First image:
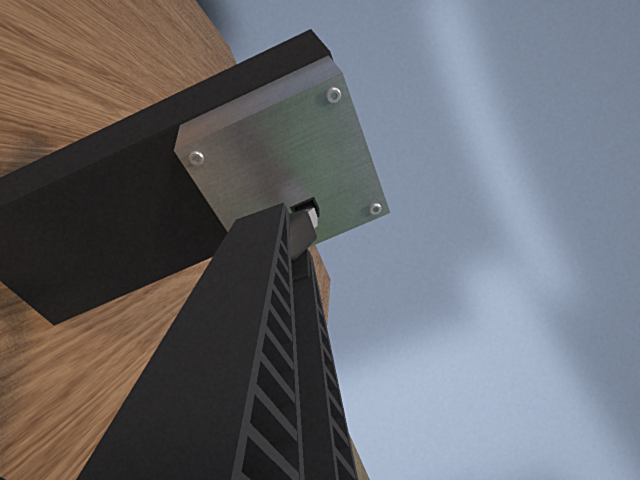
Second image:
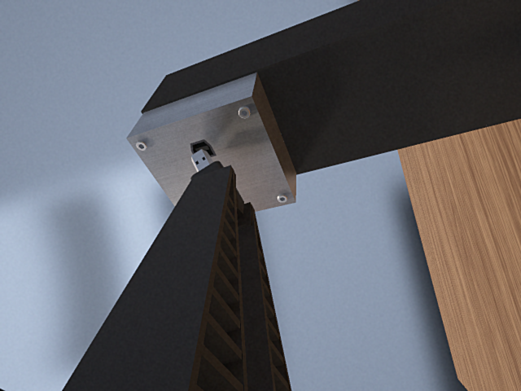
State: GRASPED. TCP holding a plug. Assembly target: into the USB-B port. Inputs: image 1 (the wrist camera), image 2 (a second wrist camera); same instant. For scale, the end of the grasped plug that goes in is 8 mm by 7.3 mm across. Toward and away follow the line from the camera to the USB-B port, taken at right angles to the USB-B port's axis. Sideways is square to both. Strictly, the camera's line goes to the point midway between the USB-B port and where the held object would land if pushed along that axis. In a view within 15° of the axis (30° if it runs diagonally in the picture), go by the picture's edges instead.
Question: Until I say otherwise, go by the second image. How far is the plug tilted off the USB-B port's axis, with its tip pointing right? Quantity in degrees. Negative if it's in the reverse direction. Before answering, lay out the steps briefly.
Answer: Tip at (199, 156)
10 mm back along its center line: (207, 171)
If it were straight, that would be at (194, 169)
The difference has a component of 12.6 px right
At about 2.3 px/mm, that's 12.6 / 2.3 = 5.5 mm
Its back end leans asin(5.5 / 10) = 33° that way, so its tip points left
Answer: -33

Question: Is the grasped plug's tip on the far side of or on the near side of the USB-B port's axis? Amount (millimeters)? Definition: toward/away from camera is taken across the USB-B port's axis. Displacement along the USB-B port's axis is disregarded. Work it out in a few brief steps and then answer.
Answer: The second image: tip at (199, 156), USB-B port at (202, 150)
The first image: tip at (308, 218), USB-B port at (306, 211)
Let g be the gap along the axis, d the offset away from the second image's camera, and s the offset to the right in the second image
s ≈ 0.0 mm
In the second image it looks 3.1 mm out along the axis: 0.59 g + 0.81 d = 3.1
In the first image it looks 2.8 mm out along the axis: 0.53 g - 0.69 d - 0.49 s = 2.8
Solving: g = 5.3 mm, d = 0.0 mm
Answer: 0.0 mm
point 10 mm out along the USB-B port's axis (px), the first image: (310, 224)
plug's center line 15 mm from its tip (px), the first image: (292, 231)
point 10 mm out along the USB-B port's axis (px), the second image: (197, 162)
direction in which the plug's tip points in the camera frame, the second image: [-0.43, -0.75, 0.51]
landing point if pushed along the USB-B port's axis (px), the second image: (201, 150)
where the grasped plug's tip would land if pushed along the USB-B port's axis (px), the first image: (306, 211)
